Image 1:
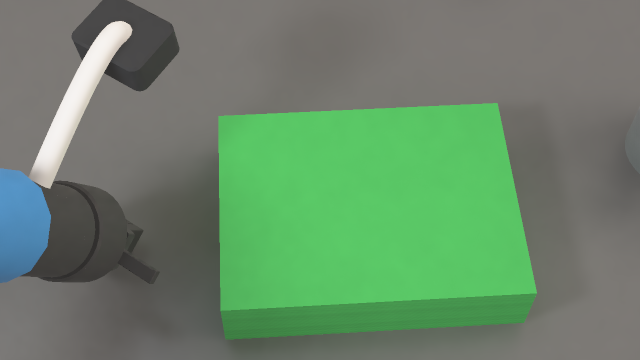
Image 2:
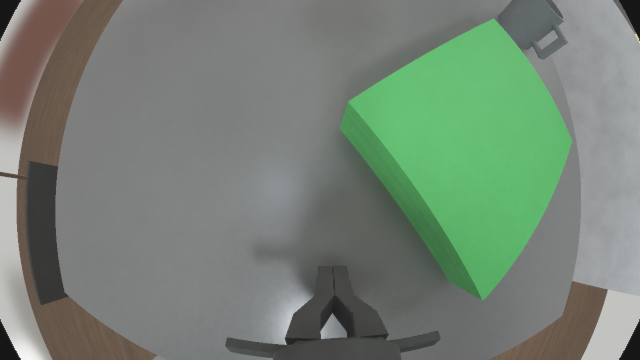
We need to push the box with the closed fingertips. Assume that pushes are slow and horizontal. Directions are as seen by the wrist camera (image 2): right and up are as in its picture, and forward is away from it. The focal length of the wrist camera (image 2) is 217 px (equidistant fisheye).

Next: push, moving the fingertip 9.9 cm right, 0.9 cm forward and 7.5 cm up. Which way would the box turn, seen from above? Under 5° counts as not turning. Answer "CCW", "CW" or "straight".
straight

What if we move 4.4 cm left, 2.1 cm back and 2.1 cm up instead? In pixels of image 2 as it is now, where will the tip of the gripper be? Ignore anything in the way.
(255, 256)

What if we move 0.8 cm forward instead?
(331, 272)

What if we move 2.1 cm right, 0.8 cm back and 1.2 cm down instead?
(363, 297)

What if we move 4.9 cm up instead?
(332, 205)
